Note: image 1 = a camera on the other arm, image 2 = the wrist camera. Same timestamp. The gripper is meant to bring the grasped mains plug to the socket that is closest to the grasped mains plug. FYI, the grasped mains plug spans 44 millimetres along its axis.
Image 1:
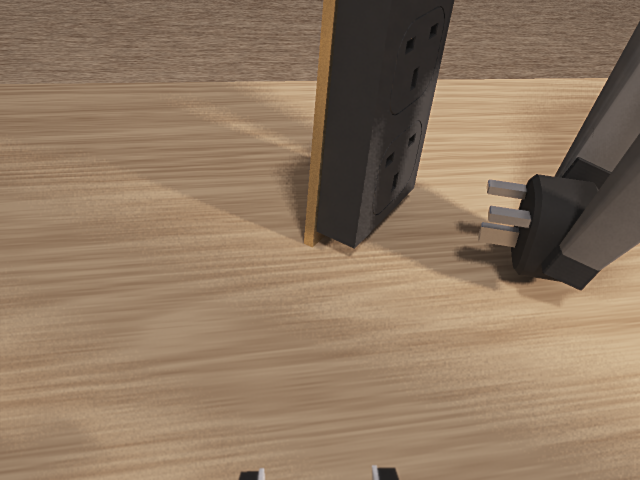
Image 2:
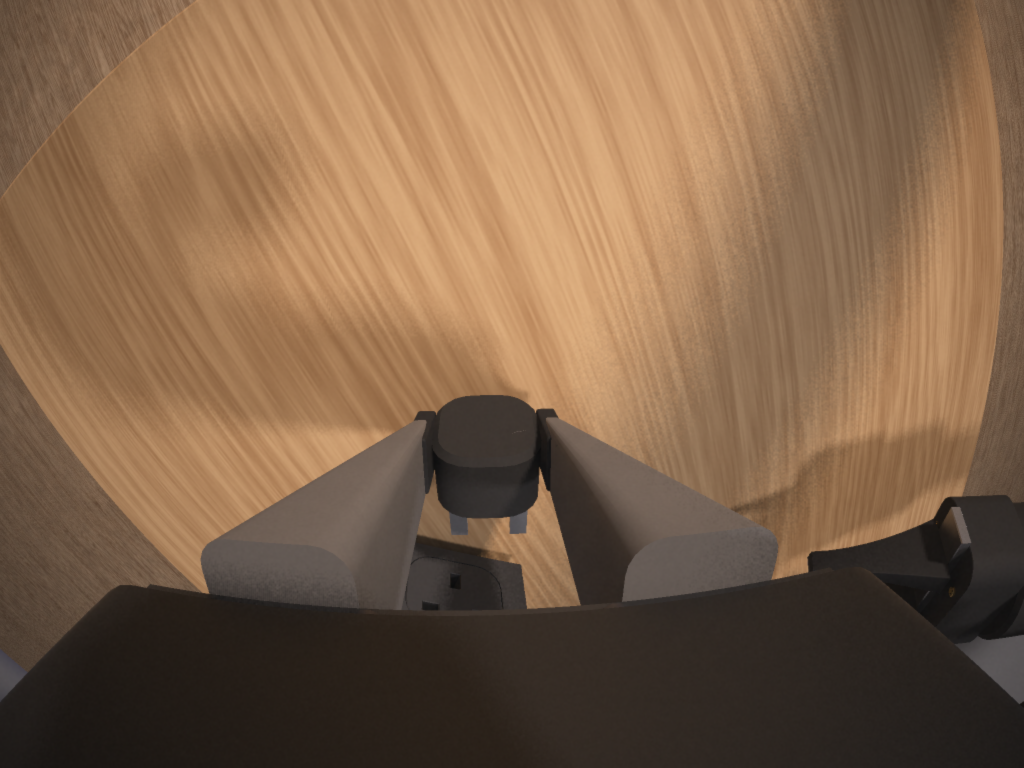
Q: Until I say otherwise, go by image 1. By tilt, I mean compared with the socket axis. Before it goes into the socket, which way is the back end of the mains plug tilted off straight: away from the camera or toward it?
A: The back end is tilted 17° away from the camera.

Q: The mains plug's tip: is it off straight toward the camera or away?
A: Toward, by 17°.

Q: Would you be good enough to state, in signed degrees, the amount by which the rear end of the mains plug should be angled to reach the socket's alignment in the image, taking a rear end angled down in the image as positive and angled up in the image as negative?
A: +13°

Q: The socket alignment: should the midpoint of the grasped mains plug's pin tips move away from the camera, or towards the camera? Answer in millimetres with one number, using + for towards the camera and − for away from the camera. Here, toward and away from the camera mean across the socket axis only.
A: 4
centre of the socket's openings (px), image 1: [397, 168]
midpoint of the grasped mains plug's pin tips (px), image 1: [483, 217]
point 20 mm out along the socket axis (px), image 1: [437, 183]
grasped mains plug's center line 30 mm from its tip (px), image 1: [553, 228]
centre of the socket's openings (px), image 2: [455, 593]
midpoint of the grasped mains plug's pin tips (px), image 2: [488, 514]
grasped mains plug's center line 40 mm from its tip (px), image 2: [486, 432]
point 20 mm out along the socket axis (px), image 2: [469, 566]
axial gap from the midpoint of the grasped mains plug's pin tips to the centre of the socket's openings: 44 mm
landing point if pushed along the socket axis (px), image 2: [455, 580]
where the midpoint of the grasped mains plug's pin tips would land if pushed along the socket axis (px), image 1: [394, 182]
